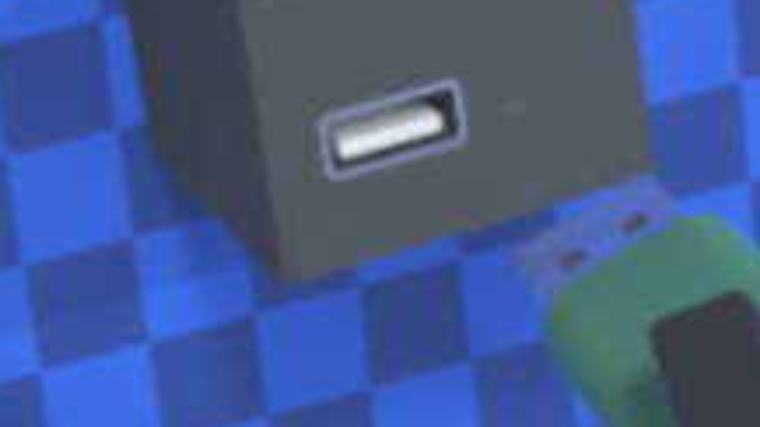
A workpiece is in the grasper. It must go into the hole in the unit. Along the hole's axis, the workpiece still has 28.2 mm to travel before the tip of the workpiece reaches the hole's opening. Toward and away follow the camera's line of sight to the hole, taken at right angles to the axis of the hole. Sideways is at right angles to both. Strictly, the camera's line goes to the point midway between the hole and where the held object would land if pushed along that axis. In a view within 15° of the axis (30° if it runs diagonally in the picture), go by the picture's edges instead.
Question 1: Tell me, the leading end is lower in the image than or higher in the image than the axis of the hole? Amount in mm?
2.4 mm higher

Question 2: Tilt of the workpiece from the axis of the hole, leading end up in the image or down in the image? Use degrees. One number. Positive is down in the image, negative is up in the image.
-8

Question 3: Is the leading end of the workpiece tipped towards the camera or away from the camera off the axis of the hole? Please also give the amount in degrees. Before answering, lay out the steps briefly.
Leading end at (590, 234)
10 mm back along its center line: (639, 291)
If it were straight, that would be at (662, 284)
The difference has a component of 13.6 px towards the camera
At about 11.67 px/mm, that's 13.6 / 11.67 = 1.2 mm
Its tail end leans asin(1.2 / 10) = 7° that way, so its leading end points away from the camera
So: 7° away

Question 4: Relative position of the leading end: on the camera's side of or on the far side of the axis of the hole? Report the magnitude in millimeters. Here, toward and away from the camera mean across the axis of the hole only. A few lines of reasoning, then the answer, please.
Leading end at (590, 234), hole at (393, 129)
Gap along the axis ≈ 28.2 mm
Pushed straight in, it lands at (425, 119)
Its miss has a component of 20.0 px away from the camera
Scale that way ≈ 9.95 px/mm
Offset = 20.0 / 9.95 = 2.0 mm
So: 2.0 mm to the far side

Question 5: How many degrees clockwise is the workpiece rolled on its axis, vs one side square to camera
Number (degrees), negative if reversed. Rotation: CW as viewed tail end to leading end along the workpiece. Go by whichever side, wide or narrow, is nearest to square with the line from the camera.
11

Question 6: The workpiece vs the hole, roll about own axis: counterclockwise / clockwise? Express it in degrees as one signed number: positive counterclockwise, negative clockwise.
20
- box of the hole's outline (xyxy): [324, 85, 460, 174]
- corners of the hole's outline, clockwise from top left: (324, 121), (453, 85), (460, 137), (332, 174)
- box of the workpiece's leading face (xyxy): [508, 171, 671, 297]
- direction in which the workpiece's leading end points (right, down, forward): [-0.09, -0.20, 0.98]
